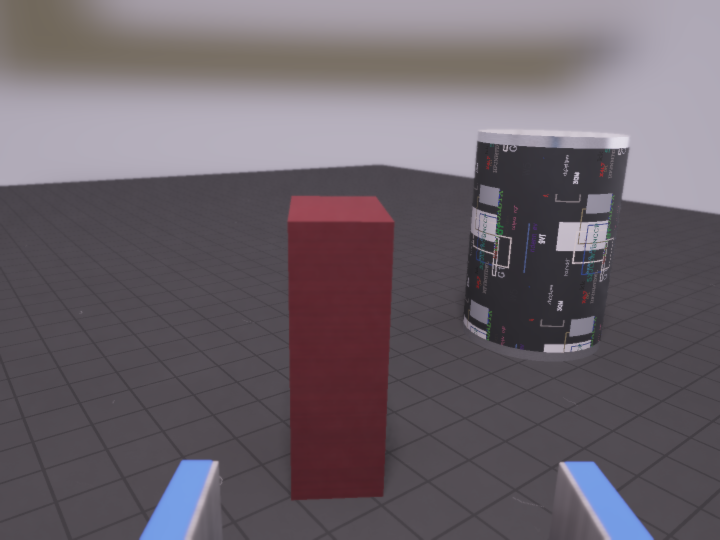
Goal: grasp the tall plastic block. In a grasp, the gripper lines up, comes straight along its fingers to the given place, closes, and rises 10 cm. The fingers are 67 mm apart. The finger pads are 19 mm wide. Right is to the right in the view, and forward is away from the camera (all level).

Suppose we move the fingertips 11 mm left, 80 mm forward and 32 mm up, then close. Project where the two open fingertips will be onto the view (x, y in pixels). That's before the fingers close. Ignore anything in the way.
[242, 246] and [451, 249]

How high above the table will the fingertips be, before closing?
78 mm

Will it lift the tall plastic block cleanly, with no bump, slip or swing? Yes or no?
Yes
